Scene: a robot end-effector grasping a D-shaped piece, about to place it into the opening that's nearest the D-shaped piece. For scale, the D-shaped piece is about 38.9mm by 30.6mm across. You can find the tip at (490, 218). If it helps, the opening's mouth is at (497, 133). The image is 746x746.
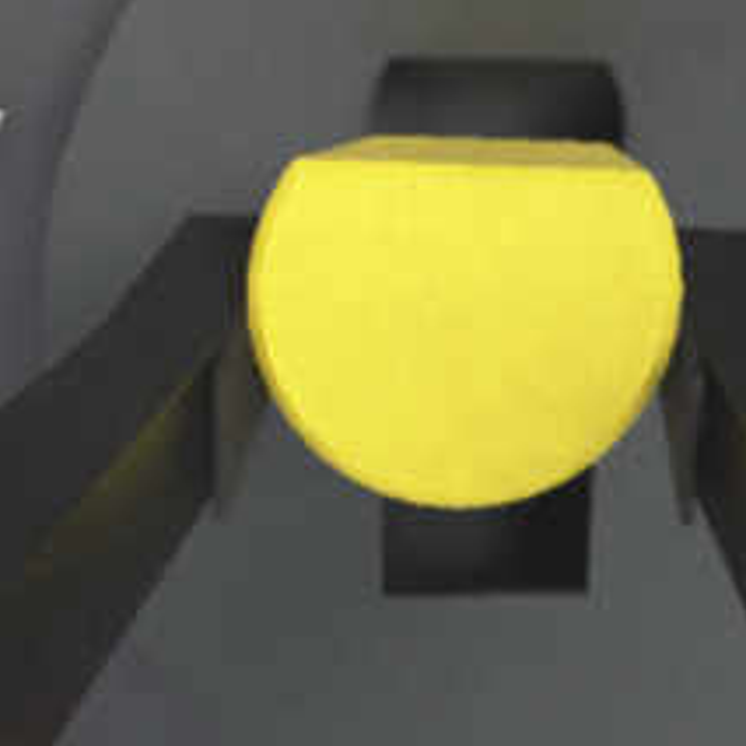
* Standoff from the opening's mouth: 2.17 cm
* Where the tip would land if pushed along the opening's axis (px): (494, 169)
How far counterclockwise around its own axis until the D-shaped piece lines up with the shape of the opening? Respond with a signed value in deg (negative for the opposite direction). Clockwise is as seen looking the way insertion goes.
1
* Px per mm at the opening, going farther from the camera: 6.3
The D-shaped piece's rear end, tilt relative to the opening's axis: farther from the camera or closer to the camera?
Closer
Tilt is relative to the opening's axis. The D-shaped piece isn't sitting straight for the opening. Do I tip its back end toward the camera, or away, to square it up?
Away
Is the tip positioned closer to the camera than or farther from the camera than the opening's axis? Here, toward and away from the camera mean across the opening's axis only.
Farther
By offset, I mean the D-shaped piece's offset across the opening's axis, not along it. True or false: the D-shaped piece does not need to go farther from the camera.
True
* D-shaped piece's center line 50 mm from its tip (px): (478, 256)
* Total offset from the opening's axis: 0.59 cm
